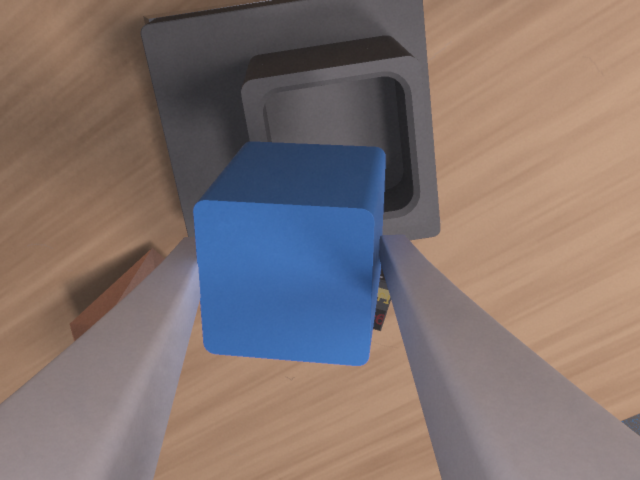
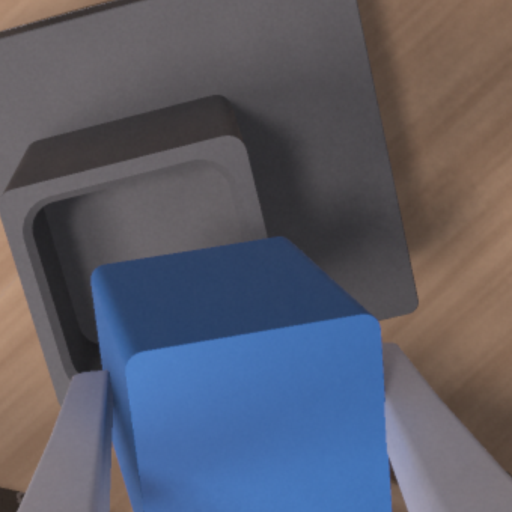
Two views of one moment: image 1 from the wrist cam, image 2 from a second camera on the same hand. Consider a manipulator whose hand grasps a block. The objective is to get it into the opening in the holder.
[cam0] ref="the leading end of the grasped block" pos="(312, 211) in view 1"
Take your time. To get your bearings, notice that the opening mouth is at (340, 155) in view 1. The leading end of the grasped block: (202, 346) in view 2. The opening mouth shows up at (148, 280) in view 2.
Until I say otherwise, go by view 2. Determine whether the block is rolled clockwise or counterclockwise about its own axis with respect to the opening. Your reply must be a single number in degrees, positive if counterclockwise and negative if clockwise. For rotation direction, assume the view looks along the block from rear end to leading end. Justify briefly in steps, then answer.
Across its leading end, its midline runs from (101, 363) to (299, 330)
Matched to the opening, that would run from (104, 377) to (297, 316)
So it's rolled about 8° clockwise
Answer: -8
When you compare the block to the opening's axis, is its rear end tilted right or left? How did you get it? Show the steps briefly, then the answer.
Leading end at (202, 346)
30 mm back along its center line: (251, 429)
If it were straight, that would be at (210, 439)
The difference has a component of 41.5 px right
At about 7.65 px/mm, that's 41.5 / 7.65 = 5.4 mm
Its rear end leans asin(5.4 / 30) = 10° that way, so its leading end points left
Answer: right
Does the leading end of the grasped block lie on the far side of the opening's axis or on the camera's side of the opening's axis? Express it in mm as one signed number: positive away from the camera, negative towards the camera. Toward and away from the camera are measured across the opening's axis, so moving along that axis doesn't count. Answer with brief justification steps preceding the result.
View 2: leading end at (202, 346), opening at (148, 280)
View 1: leading end at (312, 211), opening at (340, 155)
Let g be the gap along the axis, d the offset away from view 2's camera, and s the offset to the right in view 2
s ≈ 9.0 mm
In view 2 it looks 10.1 mm out along the axis: 0.34 g + 0.94 d - 0.06 s = 10.1
In view 1 it looks 10.8 mm out along the axis: 0.29 g - 0.9 d - 0.32 s = 10.8
Solving: g = 38.8 mm, d = -2.7 mm
Answer: -2.7
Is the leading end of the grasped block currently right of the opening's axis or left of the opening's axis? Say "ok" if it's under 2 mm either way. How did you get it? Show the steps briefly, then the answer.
Leading end at (202, 346), opening at (148, 280)
Gap along the axis ≈ 38.5 mm
Pushed straight in, it lands at (195, 266)
Its miss has a component of 46.7 px right
Scale that way ≈ 5.18 px/mm
Offset = 46.7 / 5.18 = 9.0 mm
Answer: right
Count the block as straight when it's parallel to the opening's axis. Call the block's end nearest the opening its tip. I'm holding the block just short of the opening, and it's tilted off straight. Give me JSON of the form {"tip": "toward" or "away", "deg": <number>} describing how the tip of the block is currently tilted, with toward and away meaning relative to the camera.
{"tip": "away", "deg": 2}
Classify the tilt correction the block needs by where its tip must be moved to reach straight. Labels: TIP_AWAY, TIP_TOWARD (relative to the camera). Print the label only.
TIP_TOWARD
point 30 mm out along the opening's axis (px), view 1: (350, 190)
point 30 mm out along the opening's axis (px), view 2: (146, 342)
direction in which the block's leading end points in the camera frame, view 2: [-0.15, -0.24, 0.96]
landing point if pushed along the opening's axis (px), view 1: (307, 162)
